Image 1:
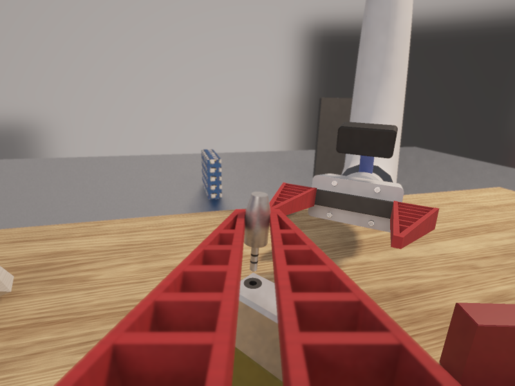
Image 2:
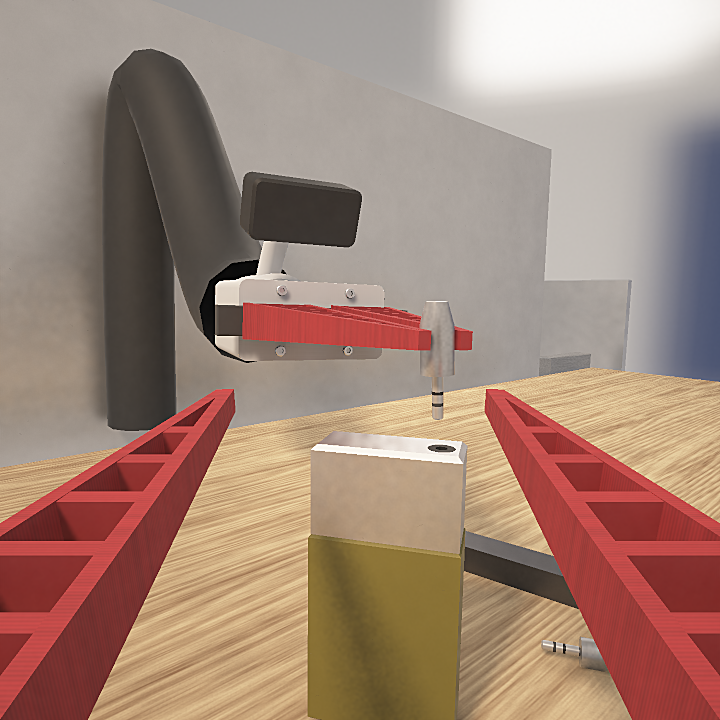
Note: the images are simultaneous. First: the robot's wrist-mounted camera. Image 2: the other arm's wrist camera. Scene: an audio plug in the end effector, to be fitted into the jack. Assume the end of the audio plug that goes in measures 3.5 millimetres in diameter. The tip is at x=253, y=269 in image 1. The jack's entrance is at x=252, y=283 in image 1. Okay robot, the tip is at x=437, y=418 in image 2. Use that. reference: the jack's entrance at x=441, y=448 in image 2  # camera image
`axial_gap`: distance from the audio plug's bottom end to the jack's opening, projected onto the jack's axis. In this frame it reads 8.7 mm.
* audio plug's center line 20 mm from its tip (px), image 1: x=256, y=229
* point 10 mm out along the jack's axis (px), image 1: x=253, y=264
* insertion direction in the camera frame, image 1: [-0.02, 0.95, 0.31]
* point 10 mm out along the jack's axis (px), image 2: x=442, y=416
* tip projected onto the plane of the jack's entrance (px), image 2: x=436, y=446
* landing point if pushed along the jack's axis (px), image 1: x=253, y=286
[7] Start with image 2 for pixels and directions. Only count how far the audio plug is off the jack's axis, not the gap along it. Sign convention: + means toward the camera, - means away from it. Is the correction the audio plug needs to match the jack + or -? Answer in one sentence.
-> The correction is +.
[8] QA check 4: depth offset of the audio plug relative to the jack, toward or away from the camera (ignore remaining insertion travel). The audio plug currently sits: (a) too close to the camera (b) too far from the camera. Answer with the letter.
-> b
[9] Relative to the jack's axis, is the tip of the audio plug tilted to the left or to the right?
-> right
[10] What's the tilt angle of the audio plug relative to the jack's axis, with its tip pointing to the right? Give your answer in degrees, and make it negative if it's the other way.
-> 2
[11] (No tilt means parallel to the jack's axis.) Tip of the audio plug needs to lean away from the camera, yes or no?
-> No
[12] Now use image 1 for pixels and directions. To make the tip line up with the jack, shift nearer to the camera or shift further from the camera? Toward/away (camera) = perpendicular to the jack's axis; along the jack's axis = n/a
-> further
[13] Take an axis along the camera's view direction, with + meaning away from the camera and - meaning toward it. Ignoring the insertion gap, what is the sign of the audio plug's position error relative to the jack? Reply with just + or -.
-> -
